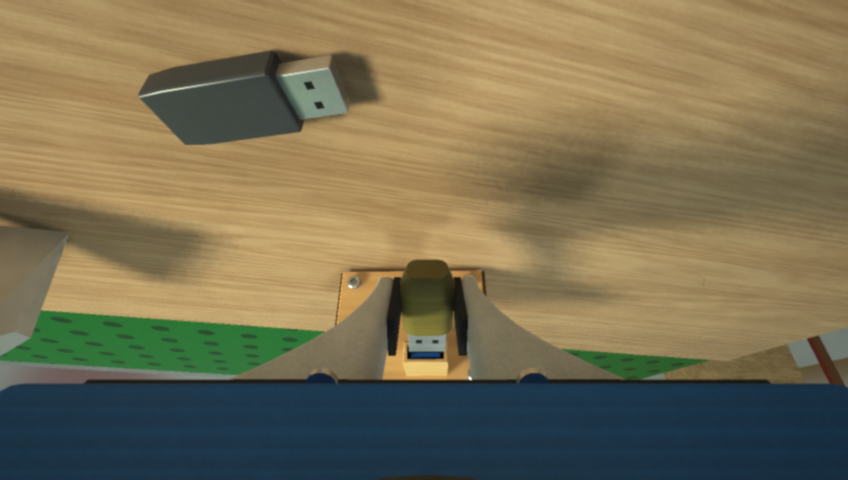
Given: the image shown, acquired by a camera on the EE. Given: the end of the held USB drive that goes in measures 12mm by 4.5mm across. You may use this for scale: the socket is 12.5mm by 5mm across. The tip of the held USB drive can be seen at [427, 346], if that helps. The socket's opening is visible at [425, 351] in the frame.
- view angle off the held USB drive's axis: 34 deg
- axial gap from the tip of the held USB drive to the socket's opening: 3.2 mm

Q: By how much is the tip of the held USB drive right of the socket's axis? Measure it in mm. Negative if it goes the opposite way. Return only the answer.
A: 0.8

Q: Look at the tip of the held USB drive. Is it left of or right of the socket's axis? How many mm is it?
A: right, 0.8 mm

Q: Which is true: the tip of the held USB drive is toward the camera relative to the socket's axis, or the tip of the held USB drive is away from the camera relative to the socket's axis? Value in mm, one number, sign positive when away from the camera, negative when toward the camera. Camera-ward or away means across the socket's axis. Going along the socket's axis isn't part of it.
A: 1.0

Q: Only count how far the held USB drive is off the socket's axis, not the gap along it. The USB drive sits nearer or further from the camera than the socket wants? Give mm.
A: Further, 1.0 mm.

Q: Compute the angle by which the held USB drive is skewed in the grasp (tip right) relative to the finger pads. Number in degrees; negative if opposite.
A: 0
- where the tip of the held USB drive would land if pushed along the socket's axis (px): [427, 348]

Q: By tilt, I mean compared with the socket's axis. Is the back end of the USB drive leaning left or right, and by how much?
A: Right, 3°

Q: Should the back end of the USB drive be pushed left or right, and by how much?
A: Left, 3°
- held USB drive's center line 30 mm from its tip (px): [427, 284]
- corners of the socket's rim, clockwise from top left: [407, 344], [443, 344], [444, 359], [406, 359]

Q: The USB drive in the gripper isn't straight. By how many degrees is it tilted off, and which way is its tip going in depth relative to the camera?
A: 18°, tip toward the camera

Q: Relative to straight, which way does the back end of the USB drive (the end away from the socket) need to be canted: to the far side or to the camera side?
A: Camera side
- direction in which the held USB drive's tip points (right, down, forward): [0.00, 0.76, 0.65]
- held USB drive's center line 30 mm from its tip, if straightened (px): [425, 313]
